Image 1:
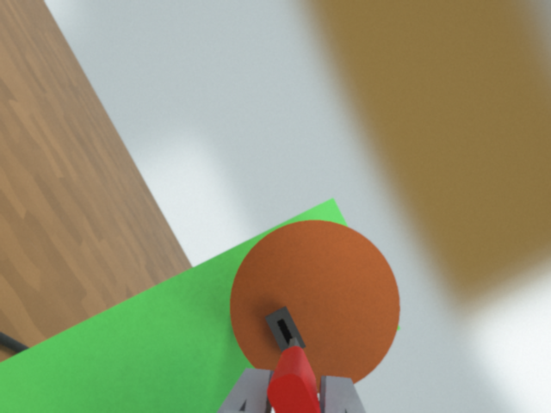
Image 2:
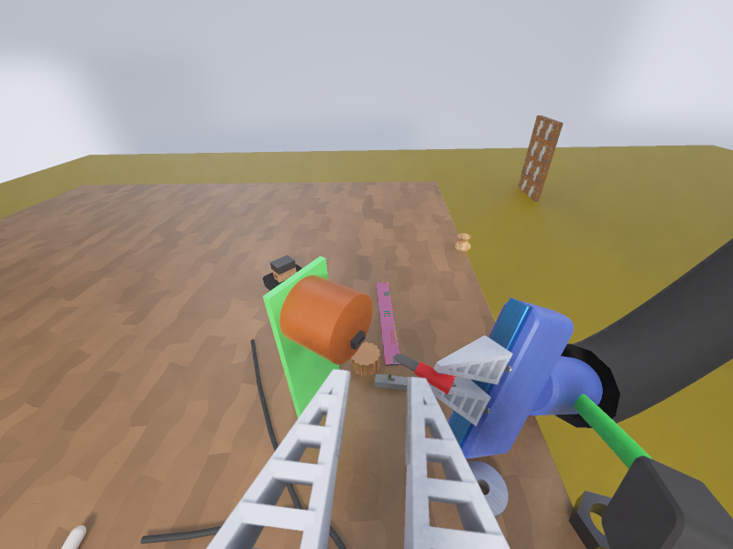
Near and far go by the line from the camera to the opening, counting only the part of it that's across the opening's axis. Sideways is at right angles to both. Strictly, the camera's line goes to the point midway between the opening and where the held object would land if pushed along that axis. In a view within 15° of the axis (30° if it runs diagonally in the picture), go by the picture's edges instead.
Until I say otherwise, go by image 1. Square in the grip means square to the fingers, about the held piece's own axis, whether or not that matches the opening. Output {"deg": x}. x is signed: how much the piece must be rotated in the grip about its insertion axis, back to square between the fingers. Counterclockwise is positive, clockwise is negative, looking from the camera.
{"deg": -29}
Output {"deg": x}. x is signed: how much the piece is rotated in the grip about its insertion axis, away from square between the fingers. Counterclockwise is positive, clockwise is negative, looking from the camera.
{"deg": 29}
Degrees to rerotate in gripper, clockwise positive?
+29°
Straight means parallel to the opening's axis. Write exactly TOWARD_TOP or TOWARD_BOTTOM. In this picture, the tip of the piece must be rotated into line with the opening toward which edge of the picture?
TOWARD_BOTTOM
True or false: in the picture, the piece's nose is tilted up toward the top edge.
True
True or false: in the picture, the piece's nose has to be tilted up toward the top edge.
False
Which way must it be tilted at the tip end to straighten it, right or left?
left
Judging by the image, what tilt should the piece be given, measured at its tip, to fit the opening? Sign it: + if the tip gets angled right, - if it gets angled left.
-6°
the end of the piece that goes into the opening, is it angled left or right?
right
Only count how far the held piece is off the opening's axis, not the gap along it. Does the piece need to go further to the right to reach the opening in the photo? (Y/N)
N
